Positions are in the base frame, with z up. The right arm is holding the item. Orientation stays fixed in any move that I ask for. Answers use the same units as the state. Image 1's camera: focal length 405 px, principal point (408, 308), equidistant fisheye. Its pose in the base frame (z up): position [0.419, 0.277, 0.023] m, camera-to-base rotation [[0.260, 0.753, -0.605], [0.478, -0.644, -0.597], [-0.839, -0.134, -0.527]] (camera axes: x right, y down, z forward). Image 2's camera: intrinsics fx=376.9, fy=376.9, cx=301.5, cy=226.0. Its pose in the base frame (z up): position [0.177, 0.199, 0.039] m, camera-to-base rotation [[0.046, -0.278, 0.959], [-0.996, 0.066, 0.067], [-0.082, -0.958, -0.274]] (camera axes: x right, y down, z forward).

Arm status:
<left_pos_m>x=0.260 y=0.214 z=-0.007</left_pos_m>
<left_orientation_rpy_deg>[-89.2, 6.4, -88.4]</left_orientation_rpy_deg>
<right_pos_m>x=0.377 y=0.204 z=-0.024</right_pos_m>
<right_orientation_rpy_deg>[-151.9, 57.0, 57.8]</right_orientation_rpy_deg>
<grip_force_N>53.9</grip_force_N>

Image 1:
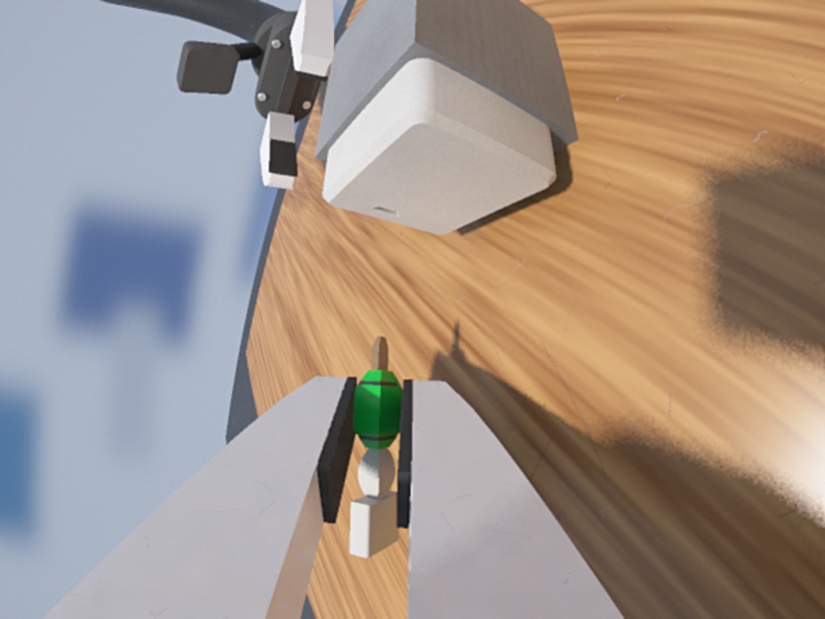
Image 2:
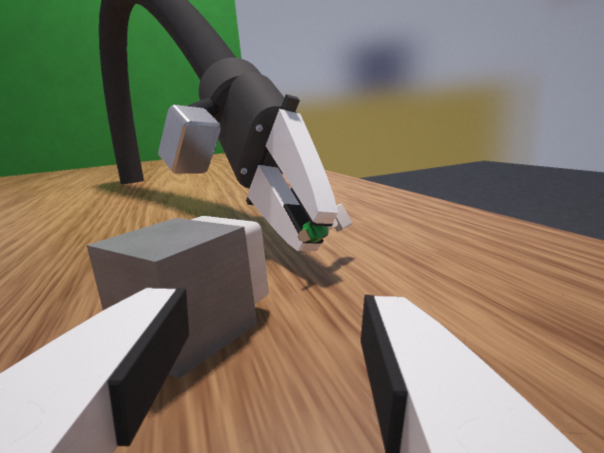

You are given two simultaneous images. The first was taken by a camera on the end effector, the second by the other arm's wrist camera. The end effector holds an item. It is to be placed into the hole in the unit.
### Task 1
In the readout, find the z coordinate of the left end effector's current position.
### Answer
-0.007 m

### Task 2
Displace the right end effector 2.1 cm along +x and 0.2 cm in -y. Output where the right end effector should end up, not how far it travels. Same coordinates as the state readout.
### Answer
x=0.398 y=0.202 z=-0.024
